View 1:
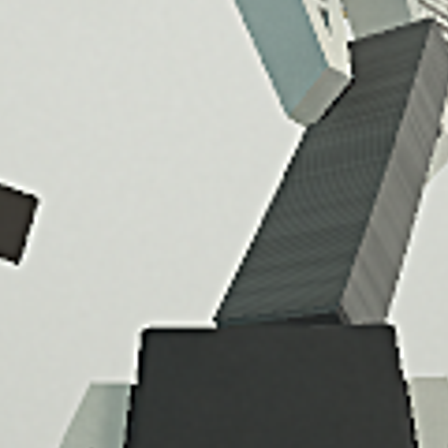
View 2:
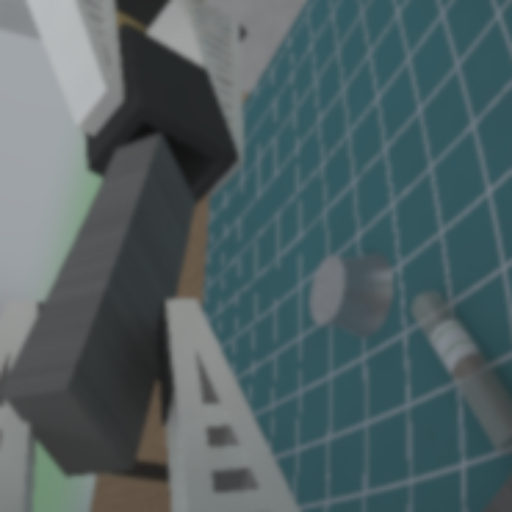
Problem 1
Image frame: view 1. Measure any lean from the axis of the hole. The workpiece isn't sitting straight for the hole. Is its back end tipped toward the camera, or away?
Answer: Away
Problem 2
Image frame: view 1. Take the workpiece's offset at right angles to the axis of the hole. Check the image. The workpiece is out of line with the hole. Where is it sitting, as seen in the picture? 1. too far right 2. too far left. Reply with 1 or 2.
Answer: 1
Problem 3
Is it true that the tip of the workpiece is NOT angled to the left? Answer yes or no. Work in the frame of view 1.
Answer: no
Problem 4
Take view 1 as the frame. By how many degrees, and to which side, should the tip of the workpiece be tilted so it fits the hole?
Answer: 19° to the right
